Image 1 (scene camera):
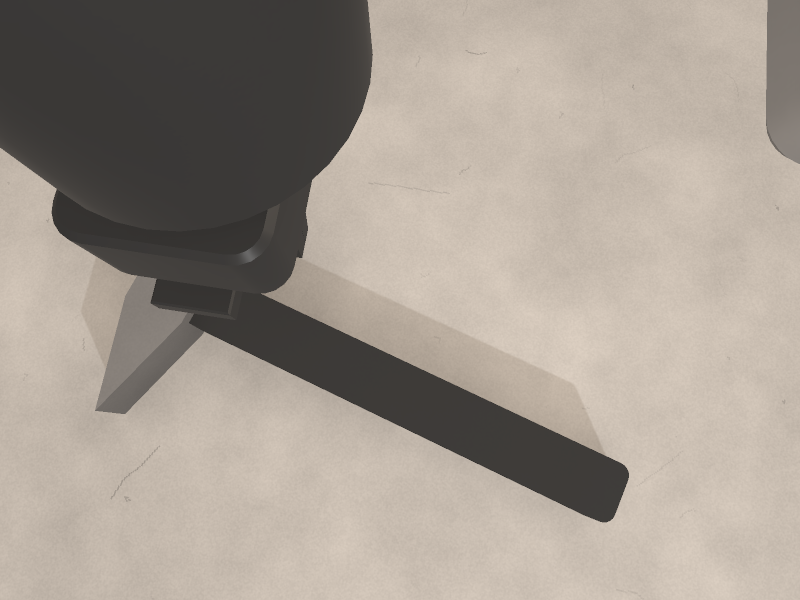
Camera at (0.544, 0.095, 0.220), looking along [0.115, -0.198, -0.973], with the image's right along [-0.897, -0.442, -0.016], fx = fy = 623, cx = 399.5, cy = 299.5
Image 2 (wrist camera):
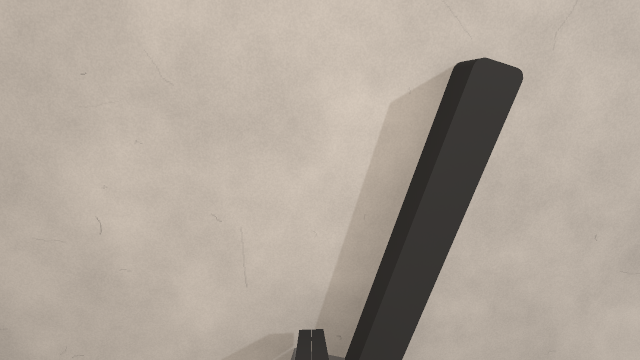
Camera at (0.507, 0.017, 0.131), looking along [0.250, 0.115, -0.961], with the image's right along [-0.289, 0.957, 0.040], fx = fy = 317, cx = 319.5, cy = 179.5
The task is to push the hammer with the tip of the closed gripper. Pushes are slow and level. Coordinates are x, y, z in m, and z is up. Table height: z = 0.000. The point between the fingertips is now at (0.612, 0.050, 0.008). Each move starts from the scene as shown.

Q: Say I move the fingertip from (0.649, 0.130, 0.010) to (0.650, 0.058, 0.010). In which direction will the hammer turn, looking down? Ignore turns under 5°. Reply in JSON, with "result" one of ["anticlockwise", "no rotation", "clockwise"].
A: {"result": "no rotation"}

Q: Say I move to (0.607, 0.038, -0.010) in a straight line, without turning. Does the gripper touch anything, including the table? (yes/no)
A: yes
